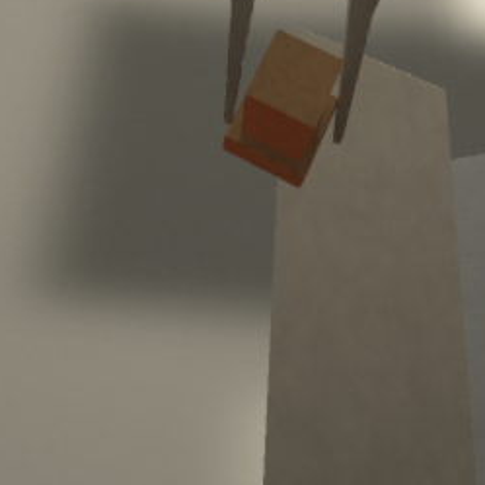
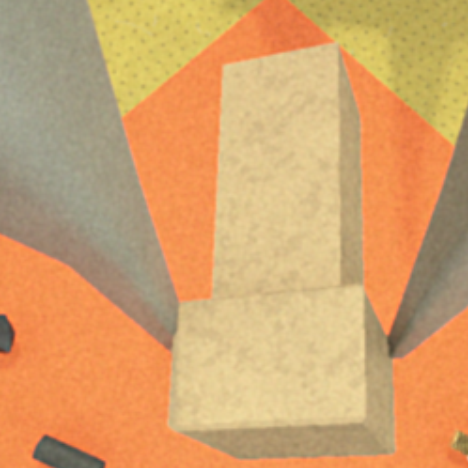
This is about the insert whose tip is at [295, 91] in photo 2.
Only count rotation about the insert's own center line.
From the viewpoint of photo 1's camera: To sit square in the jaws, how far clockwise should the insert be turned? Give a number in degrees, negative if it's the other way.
-17
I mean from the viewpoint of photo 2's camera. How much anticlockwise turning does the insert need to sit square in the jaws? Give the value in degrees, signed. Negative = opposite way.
-17
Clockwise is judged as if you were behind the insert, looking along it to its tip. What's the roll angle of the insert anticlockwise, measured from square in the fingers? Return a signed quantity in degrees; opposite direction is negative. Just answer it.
+17
